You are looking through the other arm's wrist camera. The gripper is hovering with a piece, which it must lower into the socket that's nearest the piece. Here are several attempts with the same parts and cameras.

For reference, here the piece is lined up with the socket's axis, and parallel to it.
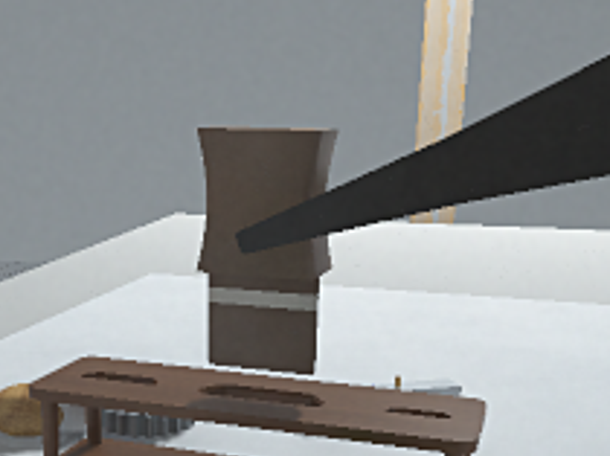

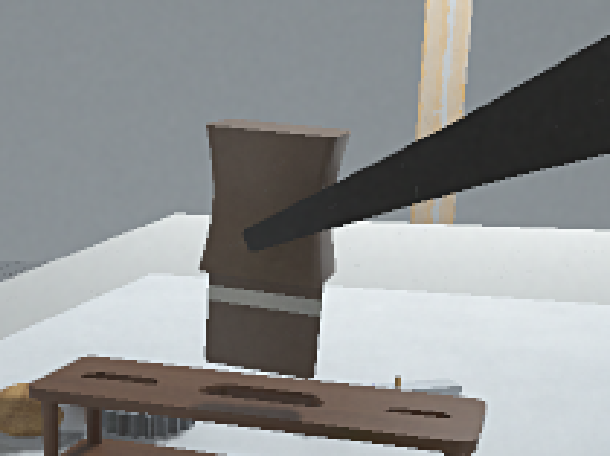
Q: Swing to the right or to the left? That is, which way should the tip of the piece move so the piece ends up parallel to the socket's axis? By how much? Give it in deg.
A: 3° right
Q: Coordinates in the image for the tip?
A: (260, 367)
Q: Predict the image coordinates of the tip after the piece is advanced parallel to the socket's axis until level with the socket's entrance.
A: (260, 397)
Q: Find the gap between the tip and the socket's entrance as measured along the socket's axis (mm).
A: 8.7

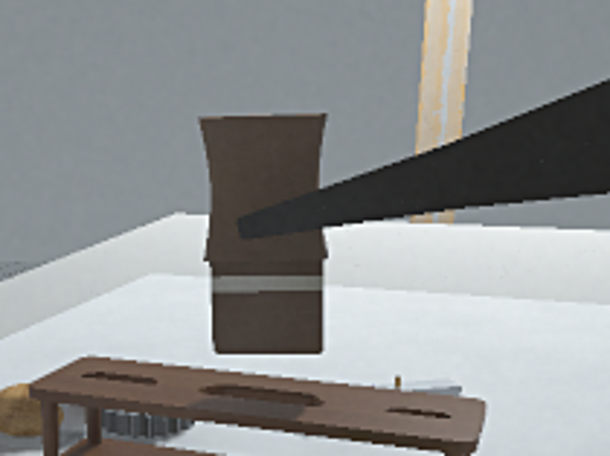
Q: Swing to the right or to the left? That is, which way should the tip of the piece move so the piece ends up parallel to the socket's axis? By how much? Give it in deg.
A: 2° left
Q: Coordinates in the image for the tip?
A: (268, 351)
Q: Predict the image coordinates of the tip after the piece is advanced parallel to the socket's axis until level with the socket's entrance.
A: (267, 389)
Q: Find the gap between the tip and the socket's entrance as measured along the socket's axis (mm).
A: 11.3

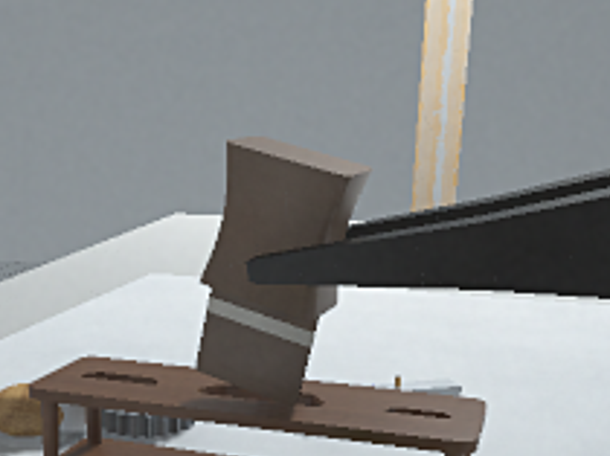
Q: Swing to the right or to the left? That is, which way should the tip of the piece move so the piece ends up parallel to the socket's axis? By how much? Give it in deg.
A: 11° right
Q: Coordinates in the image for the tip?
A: (247, 386)
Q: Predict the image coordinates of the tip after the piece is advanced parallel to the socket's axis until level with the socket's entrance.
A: (247, 398)
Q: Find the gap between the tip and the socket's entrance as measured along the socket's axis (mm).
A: 3.6

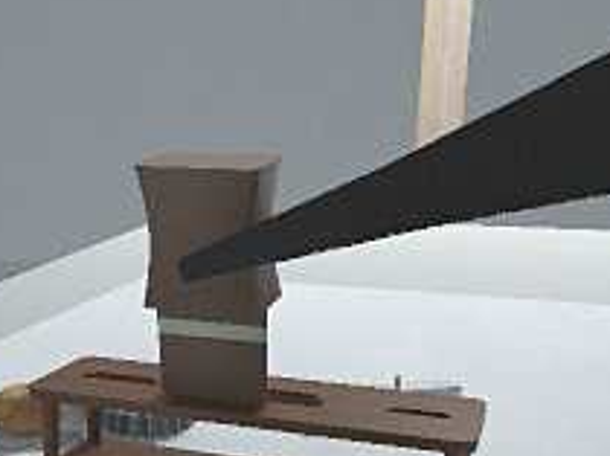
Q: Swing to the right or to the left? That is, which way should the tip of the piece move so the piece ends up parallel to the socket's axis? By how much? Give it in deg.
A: 2° left
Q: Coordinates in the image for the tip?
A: (216, 395)
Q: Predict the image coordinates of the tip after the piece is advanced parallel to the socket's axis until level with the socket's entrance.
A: (216, 396)
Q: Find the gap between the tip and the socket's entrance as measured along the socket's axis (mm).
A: 0.5

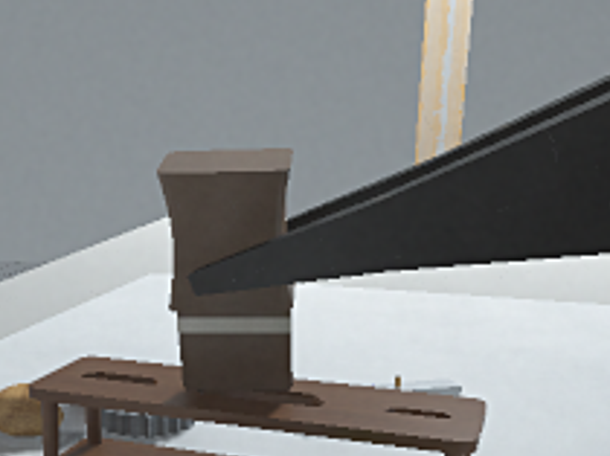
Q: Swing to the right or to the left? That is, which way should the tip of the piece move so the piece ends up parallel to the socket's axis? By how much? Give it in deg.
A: 3° left
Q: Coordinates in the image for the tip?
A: (238, 385)
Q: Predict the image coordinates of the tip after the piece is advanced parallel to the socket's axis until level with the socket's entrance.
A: (238, 390)
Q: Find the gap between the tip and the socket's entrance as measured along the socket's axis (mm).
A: 1.3

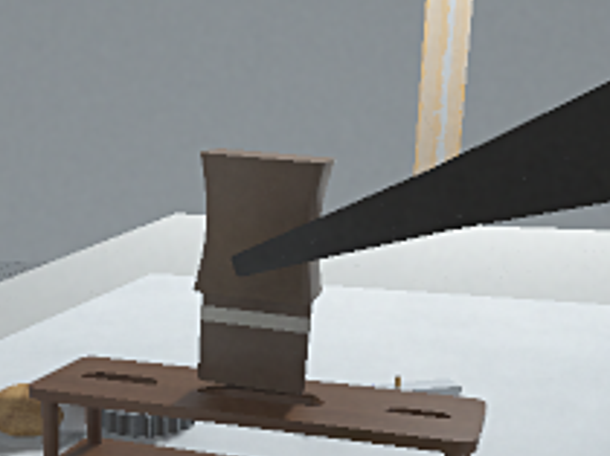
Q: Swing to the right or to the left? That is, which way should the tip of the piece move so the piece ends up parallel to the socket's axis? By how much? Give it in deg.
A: 3° right
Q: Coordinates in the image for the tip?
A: (251, 385)
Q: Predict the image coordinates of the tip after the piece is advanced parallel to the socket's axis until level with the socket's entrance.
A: (251, 388)
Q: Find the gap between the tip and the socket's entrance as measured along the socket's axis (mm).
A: 1.0

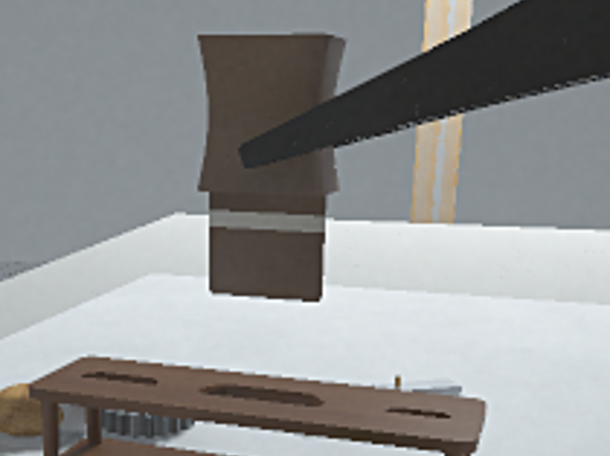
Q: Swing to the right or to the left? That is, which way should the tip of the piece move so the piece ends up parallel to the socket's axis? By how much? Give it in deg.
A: 0°
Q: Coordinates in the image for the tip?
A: (266, 296)
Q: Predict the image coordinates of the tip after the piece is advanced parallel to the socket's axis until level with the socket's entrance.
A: (264, 400)
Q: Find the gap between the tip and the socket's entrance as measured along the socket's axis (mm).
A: 29.9
